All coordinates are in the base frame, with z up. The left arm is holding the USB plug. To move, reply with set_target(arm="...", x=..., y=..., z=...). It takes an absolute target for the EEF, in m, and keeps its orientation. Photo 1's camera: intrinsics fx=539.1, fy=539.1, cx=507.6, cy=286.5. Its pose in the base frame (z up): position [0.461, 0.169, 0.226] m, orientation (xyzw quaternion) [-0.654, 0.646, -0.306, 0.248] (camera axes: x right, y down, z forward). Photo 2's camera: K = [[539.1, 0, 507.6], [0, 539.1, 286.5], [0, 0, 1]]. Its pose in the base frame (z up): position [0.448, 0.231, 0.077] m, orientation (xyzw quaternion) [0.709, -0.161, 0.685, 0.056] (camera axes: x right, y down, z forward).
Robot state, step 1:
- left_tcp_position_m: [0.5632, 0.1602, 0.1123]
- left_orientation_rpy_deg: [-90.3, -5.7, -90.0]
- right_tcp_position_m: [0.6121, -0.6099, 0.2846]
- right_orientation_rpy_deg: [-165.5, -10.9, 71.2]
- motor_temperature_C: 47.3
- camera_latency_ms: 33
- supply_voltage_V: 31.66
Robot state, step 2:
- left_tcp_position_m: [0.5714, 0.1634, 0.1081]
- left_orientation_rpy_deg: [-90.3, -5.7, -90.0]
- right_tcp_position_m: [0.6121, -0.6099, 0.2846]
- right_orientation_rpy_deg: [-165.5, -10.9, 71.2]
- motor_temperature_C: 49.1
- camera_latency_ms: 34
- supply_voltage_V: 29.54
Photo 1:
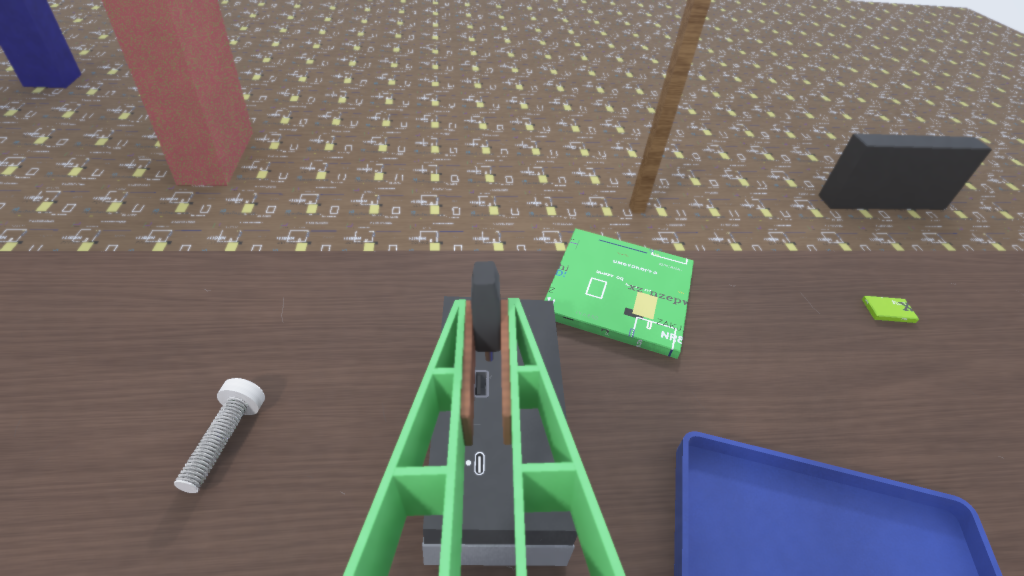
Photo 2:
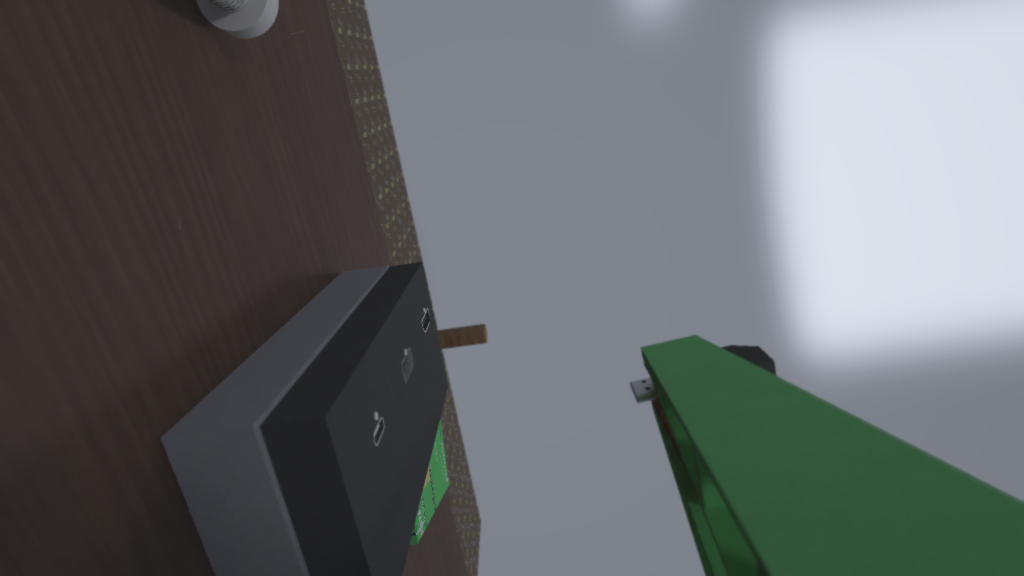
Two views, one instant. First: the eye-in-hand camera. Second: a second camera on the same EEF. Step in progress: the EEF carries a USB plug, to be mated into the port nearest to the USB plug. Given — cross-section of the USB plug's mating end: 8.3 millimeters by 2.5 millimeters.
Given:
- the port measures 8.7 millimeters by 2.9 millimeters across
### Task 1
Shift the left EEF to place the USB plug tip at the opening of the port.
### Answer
set_target(arm="left", x=0.5680, y=0.1637, z=0.0450)
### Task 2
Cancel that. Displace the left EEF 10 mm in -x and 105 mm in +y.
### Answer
set_target(arm="left", x=0.5614, y=0.2684, z=0.1081)
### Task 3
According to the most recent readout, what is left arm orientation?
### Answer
[-90.3, -5.7, -90.0]
